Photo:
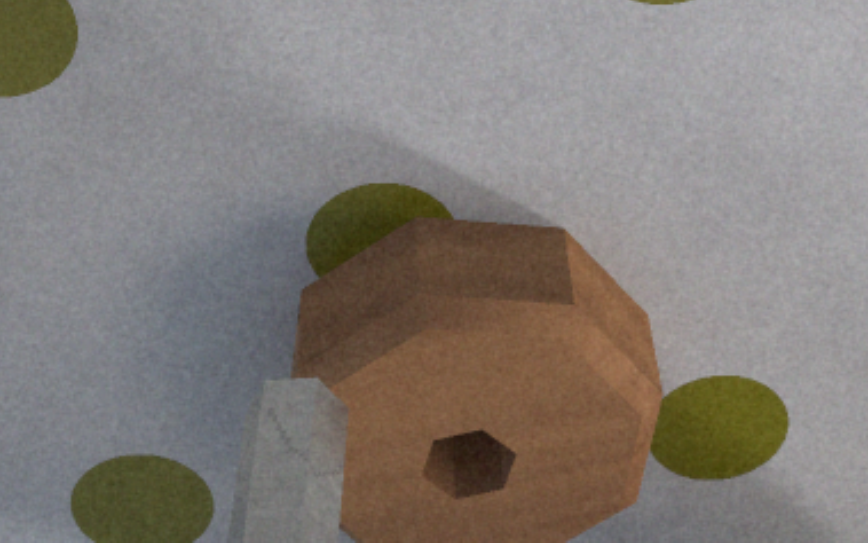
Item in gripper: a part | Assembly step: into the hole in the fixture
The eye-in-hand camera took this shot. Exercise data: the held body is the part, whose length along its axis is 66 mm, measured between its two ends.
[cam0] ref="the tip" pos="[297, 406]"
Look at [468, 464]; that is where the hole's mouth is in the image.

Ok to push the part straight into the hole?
No. Swing the part's rear end 3° to the right, pivoting on its tip. Roll it 9° anticlockwise, as seen from its rear end. Move the part 13.8 mm to the right and 17.4 mm away from the viewer. Then slide it straight in.
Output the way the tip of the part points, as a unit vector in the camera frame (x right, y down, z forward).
[0.01, -0.51, 0.86]
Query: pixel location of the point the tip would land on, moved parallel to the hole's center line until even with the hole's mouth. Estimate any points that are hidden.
[301, 314]
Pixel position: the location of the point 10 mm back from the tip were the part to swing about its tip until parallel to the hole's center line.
[292, 508]
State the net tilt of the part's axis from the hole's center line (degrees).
4°
